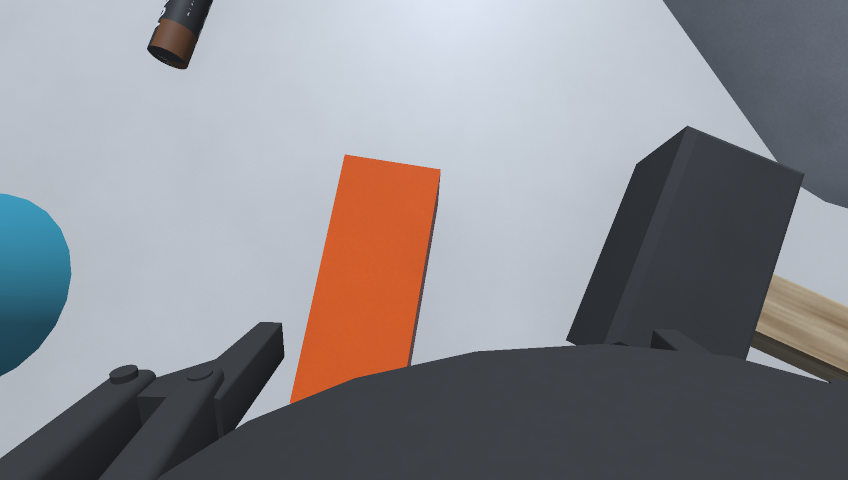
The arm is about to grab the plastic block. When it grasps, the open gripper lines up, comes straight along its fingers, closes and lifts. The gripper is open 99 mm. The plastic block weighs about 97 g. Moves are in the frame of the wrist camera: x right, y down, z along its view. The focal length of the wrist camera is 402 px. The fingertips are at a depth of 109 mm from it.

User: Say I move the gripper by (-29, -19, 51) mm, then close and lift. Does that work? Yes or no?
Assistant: Yes

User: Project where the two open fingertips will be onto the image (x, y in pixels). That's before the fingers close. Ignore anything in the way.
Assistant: (254, 259) and (503, 263)
